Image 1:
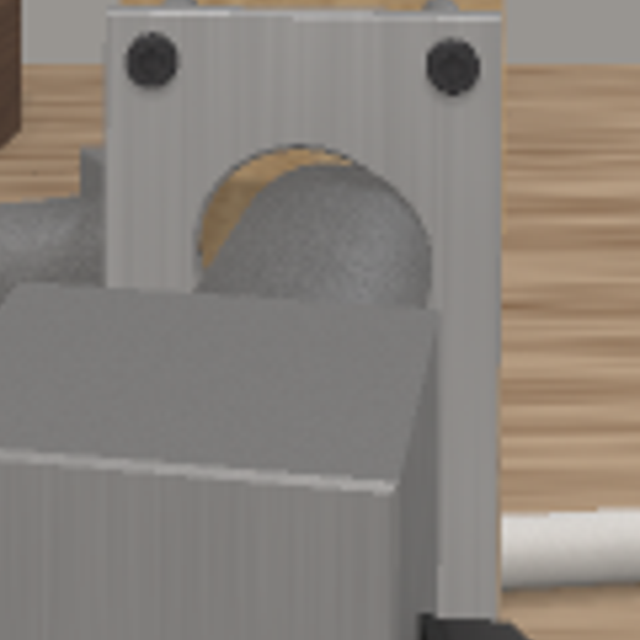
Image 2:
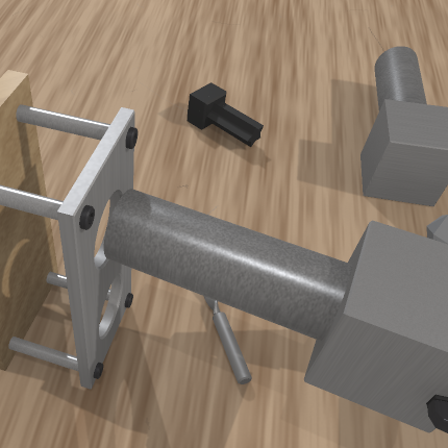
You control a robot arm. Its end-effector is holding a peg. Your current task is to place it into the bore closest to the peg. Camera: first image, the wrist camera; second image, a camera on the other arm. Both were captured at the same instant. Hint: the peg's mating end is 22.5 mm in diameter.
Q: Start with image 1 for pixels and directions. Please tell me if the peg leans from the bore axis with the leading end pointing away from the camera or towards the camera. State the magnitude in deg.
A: 1 degree towards

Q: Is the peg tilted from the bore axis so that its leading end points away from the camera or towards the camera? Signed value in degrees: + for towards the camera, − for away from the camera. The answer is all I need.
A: 1

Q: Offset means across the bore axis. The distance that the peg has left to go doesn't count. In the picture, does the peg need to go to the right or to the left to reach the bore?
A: It needs to go to the left.

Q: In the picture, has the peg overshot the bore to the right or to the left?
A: It has overshot to the right.

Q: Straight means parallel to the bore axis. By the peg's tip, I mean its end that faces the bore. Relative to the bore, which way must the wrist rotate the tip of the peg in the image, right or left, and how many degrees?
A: Left, 6 degrees

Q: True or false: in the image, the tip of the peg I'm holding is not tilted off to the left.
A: True

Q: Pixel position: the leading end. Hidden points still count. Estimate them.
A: [332, 262]

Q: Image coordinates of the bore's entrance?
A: [300, 254]

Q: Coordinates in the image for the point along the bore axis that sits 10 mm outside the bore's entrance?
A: [297, 281]

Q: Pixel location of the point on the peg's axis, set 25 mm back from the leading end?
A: [300, 336]

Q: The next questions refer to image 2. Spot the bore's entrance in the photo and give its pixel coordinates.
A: [109, 230]

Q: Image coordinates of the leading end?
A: [120, 224]

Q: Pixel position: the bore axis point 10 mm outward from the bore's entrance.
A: [141, 238]

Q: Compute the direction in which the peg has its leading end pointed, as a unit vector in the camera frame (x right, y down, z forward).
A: [-0.90, -0.35, 0.26]

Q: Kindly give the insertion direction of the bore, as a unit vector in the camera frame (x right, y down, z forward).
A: [-0.94, -0.27, 0.20]

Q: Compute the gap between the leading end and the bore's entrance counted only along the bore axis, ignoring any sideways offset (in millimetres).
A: 2.3

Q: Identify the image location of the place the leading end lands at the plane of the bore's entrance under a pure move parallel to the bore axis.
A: [113, 222]

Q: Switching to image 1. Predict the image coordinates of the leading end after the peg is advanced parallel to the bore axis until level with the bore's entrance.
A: [332, 256]
